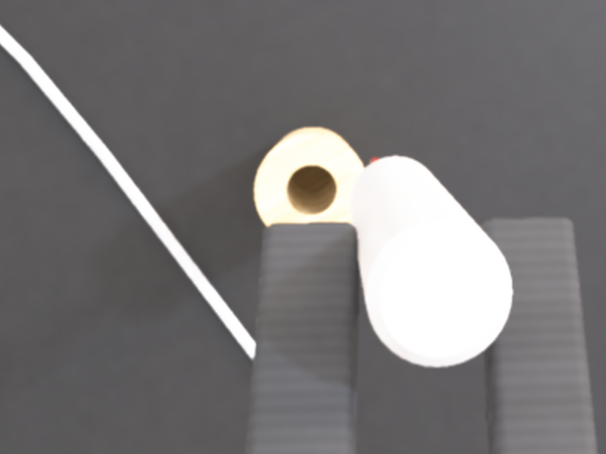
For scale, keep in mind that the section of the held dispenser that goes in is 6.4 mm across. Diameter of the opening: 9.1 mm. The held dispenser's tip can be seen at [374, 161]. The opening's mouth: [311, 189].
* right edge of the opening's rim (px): [337, 189]
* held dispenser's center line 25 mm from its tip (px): [382, 177]
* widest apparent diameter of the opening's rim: 52 px
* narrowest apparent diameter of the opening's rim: 50 px
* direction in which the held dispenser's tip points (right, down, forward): [-0.14, 0.01, 0.99]
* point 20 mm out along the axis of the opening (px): [311, 199]

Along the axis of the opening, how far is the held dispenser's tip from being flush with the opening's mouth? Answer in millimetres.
Hard to tell when looking along the axis: about 2 to 22 mm. A look from the side would help.
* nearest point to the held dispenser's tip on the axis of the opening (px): [311, 192]
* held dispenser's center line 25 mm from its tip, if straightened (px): [384, 169]
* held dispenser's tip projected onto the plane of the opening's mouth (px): [372, 159]

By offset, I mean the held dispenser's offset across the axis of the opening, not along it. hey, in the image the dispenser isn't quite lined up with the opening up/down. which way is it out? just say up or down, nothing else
up

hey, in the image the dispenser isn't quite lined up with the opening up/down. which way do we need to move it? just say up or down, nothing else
down

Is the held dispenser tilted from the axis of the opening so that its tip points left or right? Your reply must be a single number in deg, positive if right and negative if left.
0

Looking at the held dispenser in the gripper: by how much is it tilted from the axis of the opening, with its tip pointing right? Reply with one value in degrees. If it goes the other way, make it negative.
0

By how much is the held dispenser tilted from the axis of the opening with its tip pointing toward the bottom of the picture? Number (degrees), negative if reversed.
-3
